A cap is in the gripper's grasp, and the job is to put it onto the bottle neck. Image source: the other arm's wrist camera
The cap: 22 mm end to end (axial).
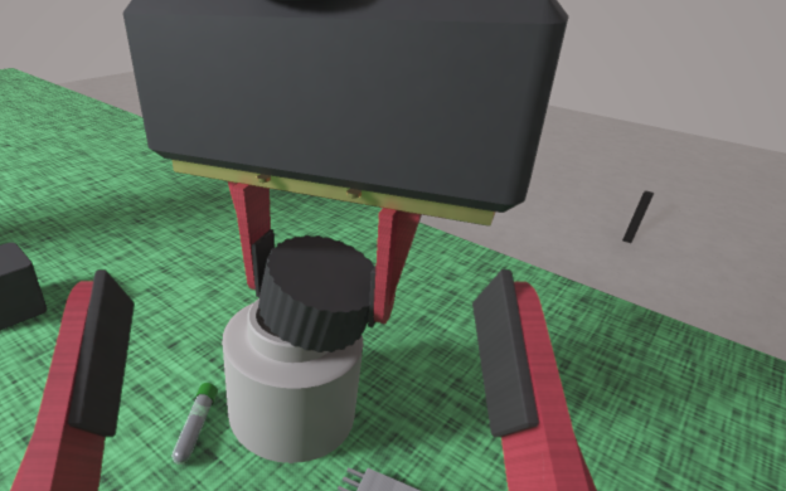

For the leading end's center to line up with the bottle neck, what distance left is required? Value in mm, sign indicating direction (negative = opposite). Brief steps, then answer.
Leading end at (312, 310), bottle neck at (293, 314)
Gap along the axis ≈ 7.4 mm
Pushed straight on, it lands at (312, 323)
Its miss has a component of 18.9 px right
Scale that way ≈ 2.31 px/mm
Offset = 18.9 / 2.31 = 8.2 mm
Final answer: 8.2
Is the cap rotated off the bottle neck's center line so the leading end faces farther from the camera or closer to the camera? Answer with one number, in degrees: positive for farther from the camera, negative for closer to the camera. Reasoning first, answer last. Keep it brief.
If it were straight, the cap would be seen about 52° from end-on
It's seen about 47° from end-on
Its tail end leans 52 - 47 = 5° closer to the camera, so its leading end points farther from the camera
Final answer: 5
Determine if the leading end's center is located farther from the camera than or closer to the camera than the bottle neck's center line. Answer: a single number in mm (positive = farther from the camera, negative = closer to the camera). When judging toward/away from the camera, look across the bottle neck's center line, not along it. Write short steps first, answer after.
Leading end at (312, 310), bottle neck at (293, 314)
Gap along the axis ≈ 7.4 mm
Pushed straight on, it lands at (312, 323)
Its miss has a component of 8.8 px closer to the camera
Scale that way ≈ 1.45 px/mm
Offset = 8.8 / 1.45 = 6.1 mm
Final answer: -6.1
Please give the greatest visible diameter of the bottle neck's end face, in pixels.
89
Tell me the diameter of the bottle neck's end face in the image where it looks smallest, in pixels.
55
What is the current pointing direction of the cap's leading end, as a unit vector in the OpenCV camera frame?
[-0.21, 0.75, 0.63]
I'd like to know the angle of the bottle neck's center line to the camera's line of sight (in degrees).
52
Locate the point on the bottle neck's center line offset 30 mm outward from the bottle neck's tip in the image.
(294, 256)
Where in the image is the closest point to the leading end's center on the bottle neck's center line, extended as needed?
(293, 300)
